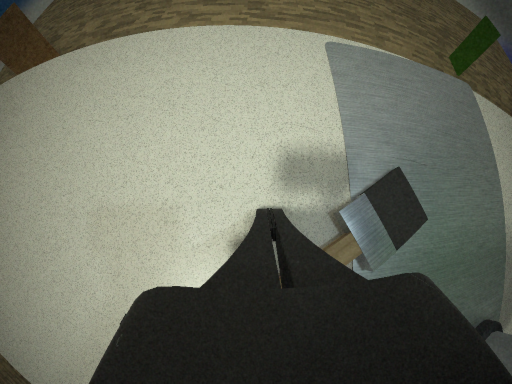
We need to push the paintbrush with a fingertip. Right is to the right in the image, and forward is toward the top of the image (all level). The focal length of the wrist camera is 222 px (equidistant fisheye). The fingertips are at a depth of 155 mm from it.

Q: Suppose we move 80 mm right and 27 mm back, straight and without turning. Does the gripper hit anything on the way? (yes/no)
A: yes

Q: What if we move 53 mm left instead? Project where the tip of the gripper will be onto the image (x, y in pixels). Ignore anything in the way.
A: (194, 213)

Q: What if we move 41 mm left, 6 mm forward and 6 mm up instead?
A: (209, 203)

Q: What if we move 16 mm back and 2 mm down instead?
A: (268, 235)

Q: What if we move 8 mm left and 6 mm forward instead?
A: (257, 205)
